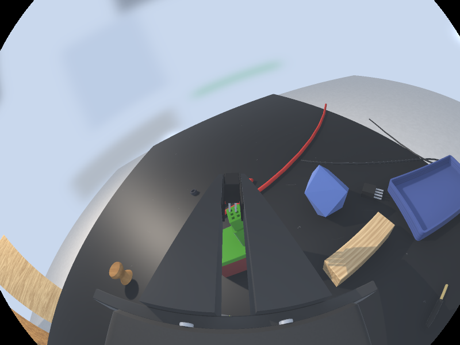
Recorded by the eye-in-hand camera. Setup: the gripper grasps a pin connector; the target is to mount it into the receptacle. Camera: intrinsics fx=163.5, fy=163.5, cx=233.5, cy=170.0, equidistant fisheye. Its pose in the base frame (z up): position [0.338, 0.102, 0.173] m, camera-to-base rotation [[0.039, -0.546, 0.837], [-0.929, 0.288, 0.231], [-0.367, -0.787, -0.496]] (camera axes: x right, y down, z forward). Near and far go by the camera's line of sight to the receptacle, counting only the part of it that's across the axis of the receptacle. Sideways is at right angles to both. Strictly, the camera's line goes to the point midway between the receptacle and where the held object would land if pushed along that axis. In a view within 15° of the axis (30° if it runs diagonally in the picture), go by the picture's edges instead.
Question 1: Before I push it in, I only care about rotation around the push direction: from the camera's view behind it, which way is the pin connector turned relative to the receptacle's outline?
Clockwise
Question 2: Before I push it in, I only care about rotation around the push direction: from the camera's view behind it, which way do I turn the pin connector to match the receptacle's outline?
Counterclockwise
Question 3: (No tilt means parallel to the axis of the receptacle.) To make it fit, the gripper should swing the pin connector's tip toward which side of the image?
Right
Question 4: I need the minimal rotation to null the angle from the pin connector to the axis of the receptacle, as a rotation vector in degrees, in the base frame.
[-21, -4, 0]
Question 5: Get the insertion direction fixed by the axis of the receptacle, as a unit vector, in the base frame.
[0.00, 0.00, -1.00]
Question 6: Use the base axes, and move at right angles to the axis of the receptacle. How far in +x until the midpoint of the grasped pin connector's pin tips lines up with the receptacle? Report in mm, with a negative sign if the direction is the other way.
1.2
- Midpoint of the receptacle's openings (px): (234, 213)
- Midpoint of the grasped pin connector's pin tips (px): (232, 207)
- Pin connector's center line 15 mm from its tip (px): (232, 193)
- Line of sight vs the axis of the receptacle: 47°
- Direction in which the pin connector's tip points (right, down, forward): [0.01, 0.87, 0.49]
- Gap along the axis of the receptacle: 8.8 mm
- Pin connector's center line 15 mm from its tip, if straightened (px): (225, 195)
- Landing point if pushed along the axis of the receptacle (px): (236, 213)
